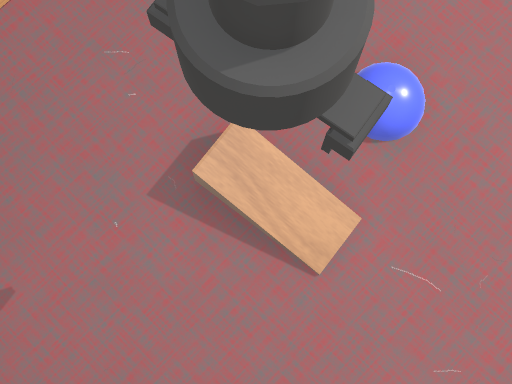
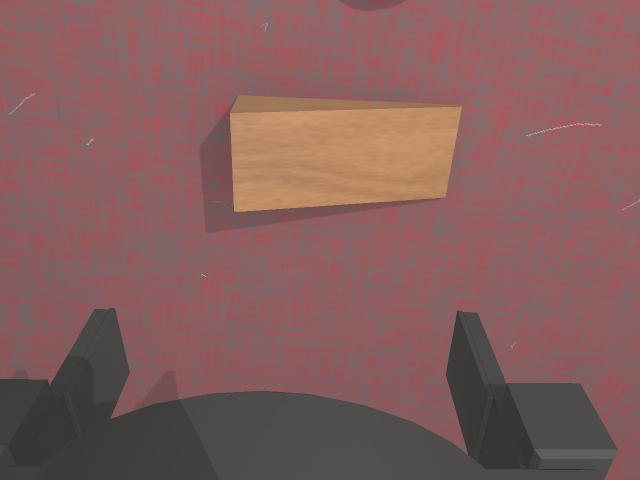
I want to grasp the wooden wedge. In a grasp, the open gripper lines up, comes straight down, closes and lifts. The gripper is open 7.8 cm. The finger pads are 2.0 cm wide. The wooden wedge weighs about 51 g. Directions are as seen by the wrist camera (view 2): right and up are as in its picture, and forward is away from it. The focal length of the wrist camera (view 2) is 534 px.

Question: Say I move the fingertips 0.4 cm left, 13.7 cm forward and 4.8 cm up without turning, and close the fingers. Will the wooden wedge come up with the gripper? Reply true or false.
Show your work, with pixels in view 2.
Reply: Open fingertips: [216, 192] and [374, 193]
Their height above the table: 2.0 cm
Way in: clear.
The fingers overlap it by 0.9 cm from their tips.
They meet a corner or a slope.
That's too steep for friction to hold.
Answer: false
